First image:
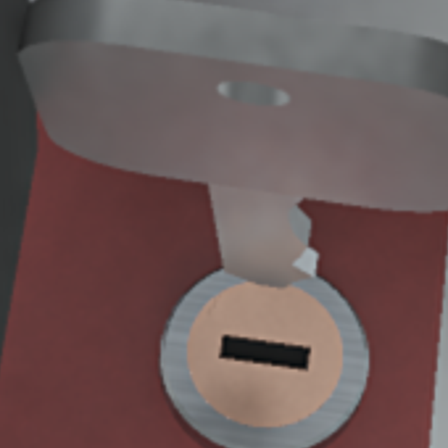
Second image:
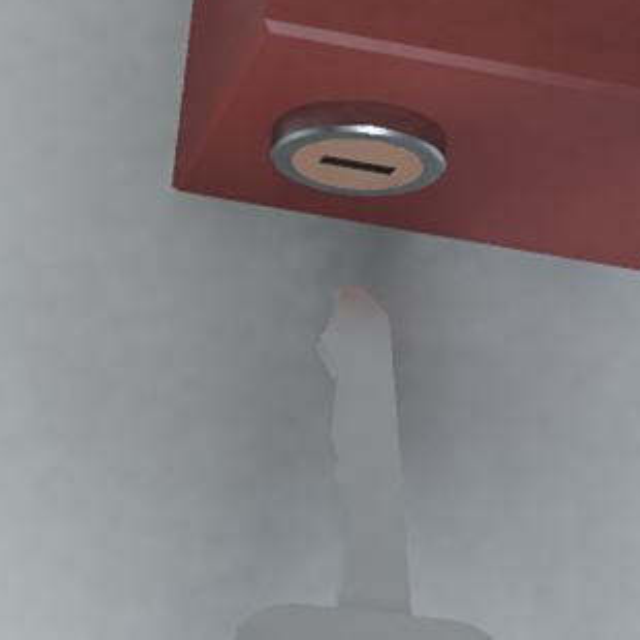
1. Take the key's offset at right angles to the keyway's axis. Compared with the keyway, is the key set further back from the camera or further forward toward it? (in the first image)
Further back
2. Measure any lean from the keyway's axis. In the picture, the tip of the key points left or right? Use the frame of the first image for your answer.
right
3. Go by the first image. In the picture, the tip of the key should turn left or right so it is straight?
left
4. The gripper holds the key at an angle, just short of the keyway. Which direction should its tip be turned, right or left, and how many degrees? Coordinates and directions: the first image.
Left, 3 degrees
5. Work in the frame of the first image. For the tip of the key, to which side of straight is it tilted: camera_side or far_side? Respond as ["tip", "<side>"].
["tip", "far_side"]
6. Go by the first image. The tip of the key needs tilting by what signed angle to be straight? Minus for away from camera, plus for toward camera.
+13°
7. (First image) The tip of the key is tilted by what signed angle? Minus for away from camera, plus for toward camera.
-13°
